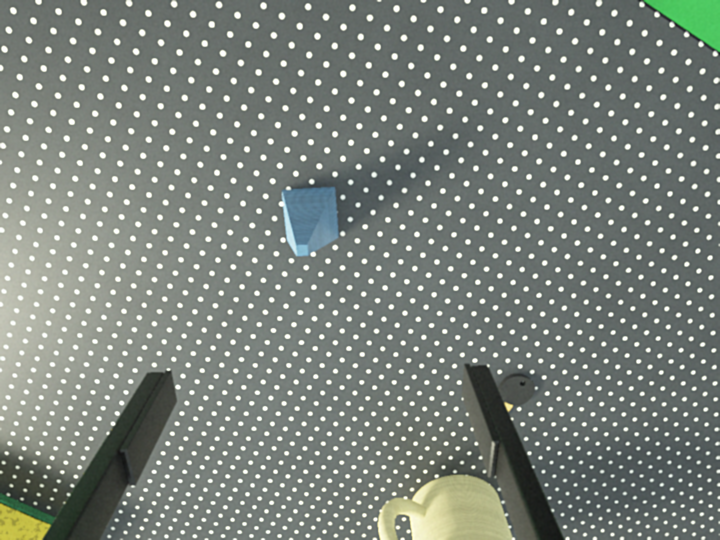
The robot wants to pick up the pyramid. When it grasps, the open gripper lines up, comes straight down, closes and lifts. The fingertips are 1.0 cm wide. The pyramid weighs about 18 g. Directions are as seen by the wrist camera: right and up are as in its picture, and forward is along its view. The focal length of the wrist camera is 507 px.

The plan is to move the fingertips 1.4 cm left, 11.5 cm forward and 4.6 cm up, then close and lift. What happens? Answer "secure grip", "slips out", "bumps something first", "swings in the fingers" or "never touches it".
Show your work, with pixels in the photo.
Open fingertips: (230, 240) and (387, 238)
Their height above the table: 3.7 cm
Way in: clear.
The fingers overlap it by 1.9 cm from their tips.
Width at the pads: 1.3 cm
Once gripped, the pads press on it about 10° from head-on.
Weight: about 18 g
Center of mass: (308, 223), 0.2 cm horizontally from the middle of where it's gripped
The pads can hold that.
Answer: secure grip

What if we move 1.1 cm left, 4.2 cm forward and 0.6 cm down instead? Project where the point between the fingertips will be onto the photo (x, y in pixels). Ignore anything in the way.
(297, 372)

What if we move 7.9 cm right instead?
(609, 382)
